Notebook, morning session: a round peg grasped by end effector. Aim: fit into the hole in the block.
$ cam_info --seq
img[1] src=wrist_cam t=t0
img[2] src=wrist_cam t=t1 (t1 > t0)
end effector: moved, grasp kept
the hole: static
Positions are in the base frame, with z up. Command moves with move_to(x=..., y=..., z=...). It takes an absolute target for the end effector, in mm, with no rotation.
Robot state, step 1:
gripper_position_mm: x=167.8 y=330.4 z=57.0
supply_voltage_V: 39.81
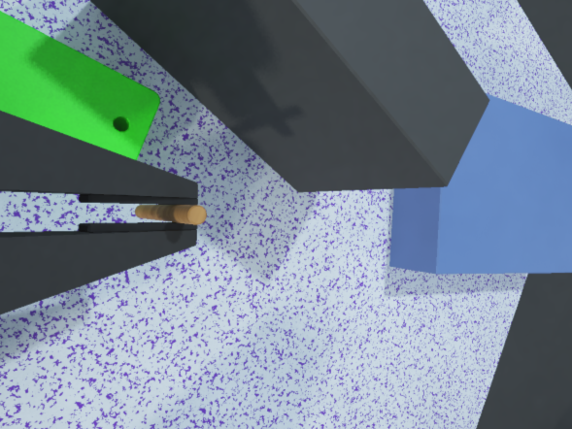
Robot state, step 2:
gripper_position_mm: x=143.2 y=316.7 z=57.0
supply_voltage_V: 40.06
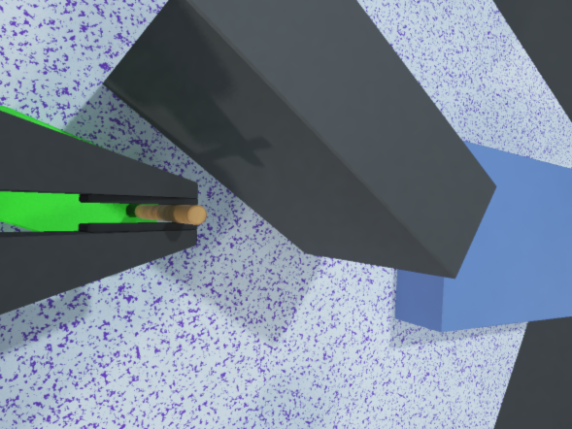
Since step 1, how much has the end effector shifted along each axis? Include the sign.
x=-24.6 y=-13.7 z=0.0
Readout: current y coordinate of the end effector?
316.7 mm
